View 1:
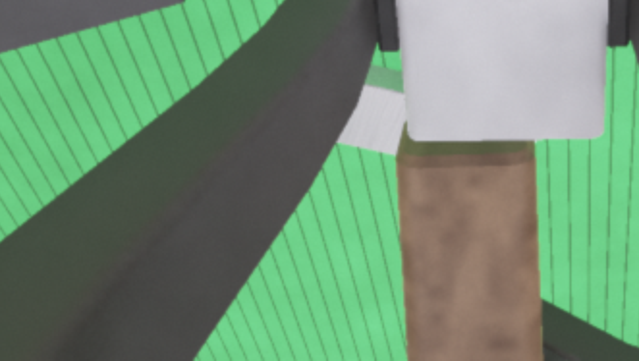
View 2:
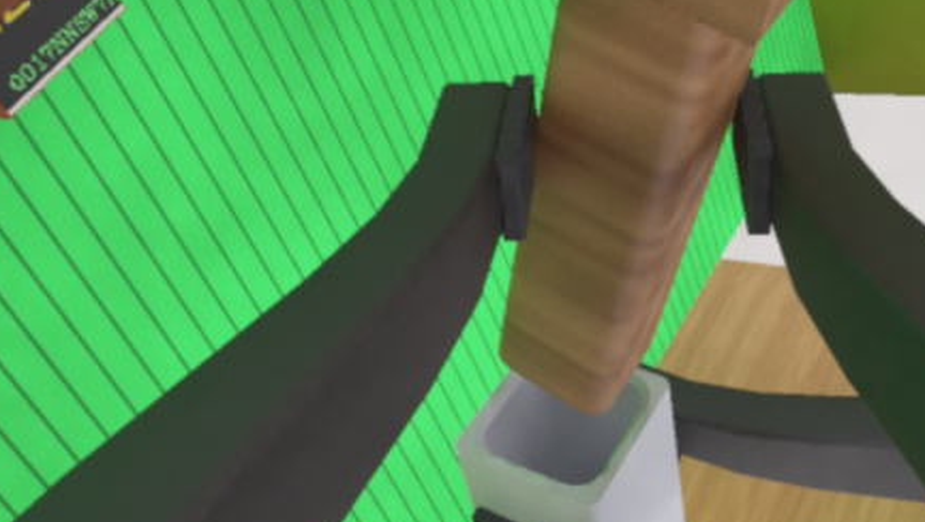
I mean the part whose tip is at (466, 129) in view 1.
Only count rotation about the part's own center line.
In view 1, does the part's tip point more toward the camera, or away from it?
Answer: toward

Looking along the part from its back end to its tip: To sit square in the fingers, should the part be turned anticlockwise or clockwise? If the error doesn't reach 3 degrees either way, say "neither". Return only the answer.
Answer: anticlockwise

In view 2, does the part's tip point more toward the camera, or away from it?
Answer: away
